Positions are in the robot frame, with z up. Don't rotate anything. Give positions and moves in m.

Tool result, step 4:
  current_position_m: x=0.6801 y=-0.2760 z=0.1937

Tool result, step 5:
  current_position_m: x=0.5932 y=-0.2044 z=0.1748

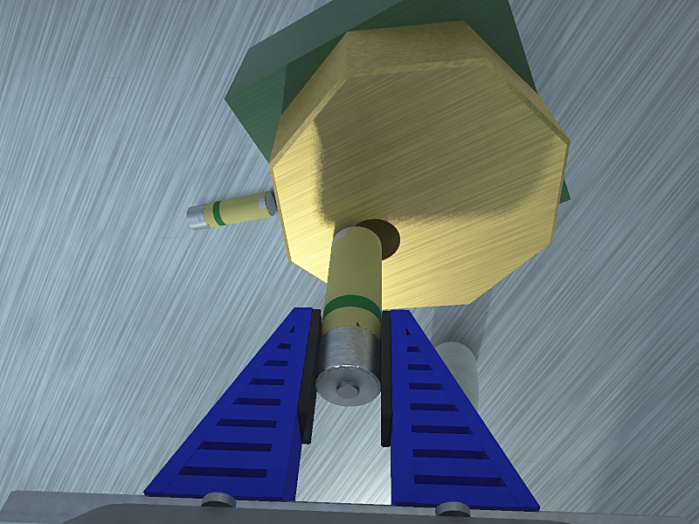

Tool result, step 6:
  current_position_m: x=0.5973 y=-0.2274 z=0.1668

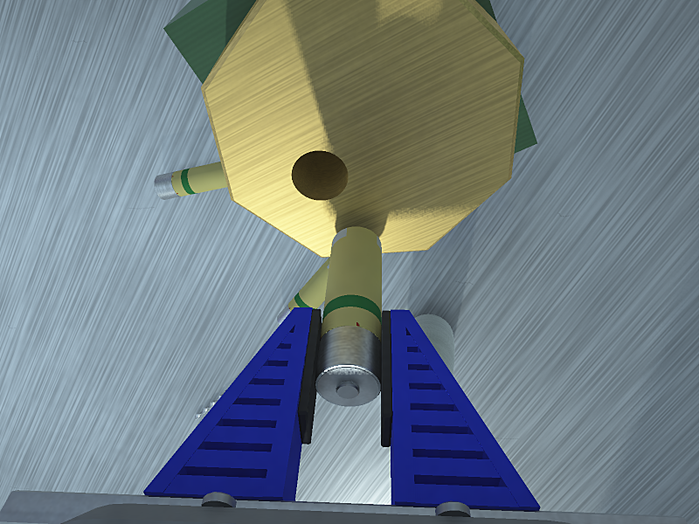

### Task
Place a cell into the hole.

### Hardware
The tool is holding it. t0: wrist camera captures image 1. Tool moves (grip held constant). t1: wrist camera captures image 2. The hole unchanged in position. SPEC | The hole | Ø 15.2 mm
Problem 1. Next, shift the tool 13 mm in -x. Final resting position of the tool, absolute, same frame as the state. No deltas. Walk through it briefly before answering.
Now at x=0.5973 y=-0.2274 z=0.1668
Move by x=-0.0130 y=0.0000 z=0.0000
x: 0.5973 - 0.0130 = 0.5843
y: -0.2274 + 0.0000 = -0.2274
z: 0.1668 + 0.0000 = 0.1668
Answer: x=0.5843 y=-0.2274 z=0.1668
